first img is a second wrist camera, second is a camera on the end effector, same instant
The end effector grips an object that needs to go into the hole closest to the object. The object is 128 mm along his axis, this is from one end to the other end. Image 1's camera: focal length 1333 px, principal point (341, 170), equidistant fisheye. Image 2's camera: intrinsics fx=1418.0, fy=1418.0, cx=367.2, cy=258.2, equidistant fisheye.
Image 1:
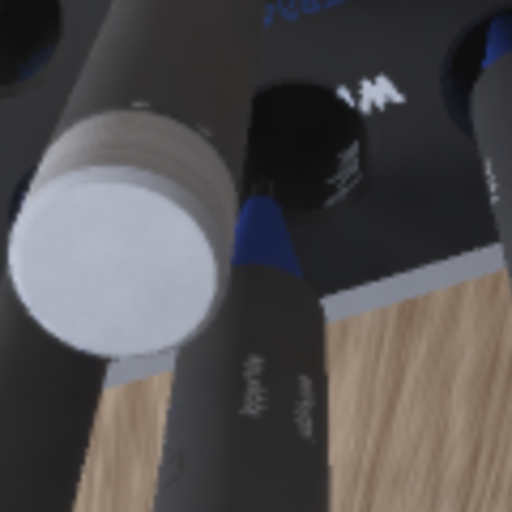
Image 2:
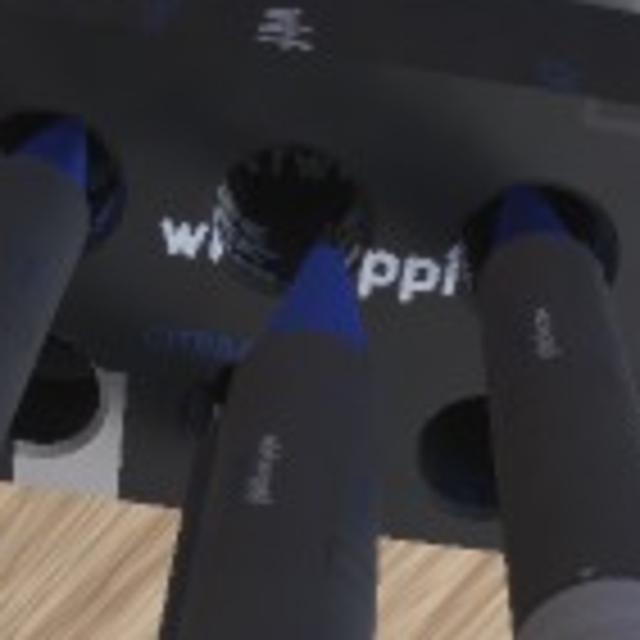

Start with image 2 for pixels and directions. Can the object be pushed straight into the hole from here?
No. Shift the object 6 mm left. Then slide it straight in.
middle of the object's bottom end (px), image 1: (264, 181)
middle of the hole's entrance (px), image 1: (298, 152)
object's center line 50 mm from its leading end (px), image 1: (251, 357)
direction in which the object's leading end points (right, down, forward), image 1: [-0.02, -0.42, 0.91]
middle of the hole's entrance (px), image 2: (287, 221)
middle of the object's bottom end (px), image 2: (330, 227)
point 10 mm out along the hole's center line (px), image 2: (283, 253)
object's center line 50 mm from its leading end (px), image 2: (303, 430)
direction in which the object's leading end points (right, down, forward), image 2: [0.04, -0.47, 0.88]
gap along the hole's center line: 3 mm
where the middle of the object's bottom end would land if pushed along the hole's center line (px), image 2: (331, 218)
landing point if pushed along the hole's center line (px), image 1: (265, 173)
